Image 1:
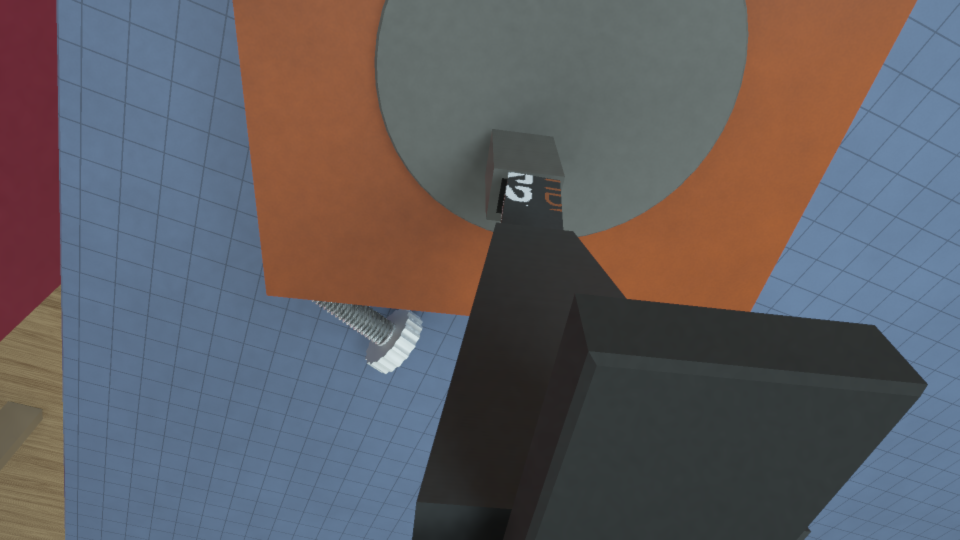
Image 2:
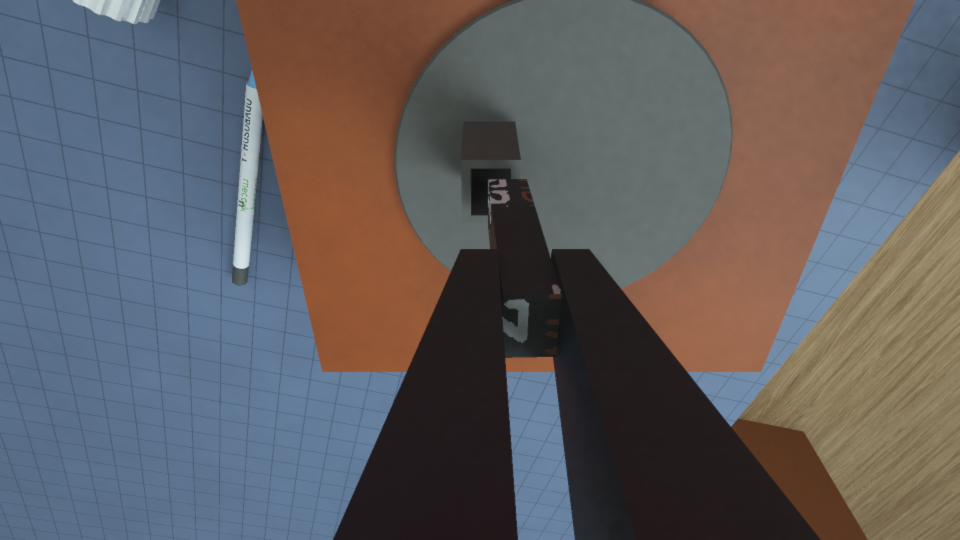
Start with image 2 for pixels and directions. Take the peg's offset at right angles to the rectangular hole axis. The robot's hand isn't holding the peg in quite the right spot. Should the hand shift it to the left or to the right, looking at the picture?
It should shift it to the left.
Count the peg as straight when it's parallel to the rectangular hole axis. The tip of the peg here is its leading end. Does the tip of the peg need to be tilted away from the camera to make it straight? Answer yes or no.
no
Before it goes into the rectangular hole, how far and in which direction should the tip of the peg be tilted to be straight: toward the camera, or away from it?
6° toward the camera
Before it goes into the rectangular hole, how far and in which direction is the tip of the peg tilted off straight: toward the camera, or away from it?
6° away from the camera
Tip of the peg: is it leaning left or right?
Left.
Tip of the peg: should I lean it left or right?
Right.
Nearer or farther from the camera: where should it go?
nearer
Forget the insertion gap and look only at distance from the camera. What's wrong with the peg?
Too far from the camera.
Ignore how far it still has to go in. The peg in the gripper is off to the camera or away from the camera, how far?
Away from the camera, 1.0 mm.
